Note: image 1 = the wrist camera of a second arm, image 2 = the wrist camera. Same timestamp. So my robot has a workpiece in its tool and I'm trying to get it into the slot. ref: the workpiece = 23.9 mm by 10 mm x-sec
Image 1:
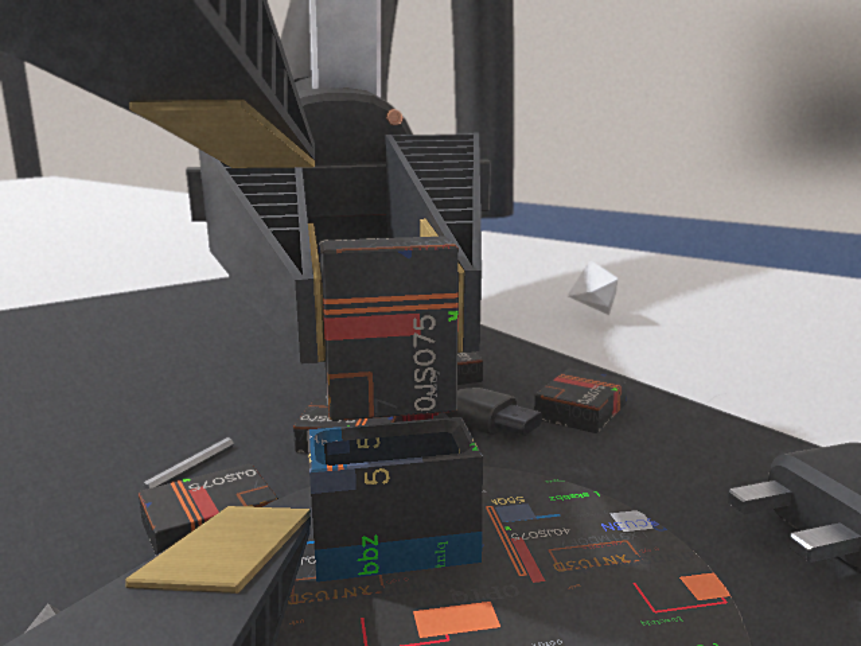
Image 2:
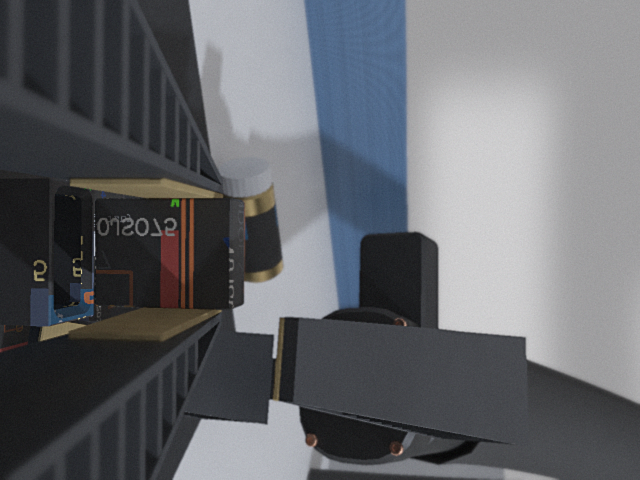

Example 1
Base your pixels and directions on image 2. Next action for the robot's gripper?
It's lined up and straight, so push it straight in.
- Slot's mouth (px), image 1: (391, 441)
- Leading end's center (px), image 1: (391, 407)
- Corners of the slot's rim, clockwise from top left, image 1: (322, 434), (450, 423), (463, 448), (325, 461)
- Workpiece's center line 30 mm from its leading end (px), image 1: (387, 251)
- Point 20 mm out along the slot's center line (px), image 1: (388, 343)
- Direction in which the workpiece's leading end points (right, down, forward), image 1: [0.00, 0.96, 0.29]
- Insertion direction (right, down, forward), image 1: [0.01, 0.96, 0.29]
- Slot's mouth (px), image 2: (74, 251)
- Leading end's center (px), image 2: (105, 251)
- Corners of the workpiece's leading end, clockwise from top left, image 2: (95, 200), (114, 202), (114, 299), (94, 303)
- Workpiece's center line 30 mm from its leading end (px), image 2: (231, 253)
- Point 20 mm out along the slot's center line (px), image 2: (156, 253)
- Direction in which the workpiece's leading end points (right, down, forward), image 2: [-0.99, -0.01, 0.17]
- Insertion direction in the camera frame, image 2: [-0.99, -0.01, 0.17]
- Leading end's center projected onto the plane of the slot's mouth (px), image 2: (75, 251)
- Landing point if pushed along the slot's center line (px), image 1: (392, 442)
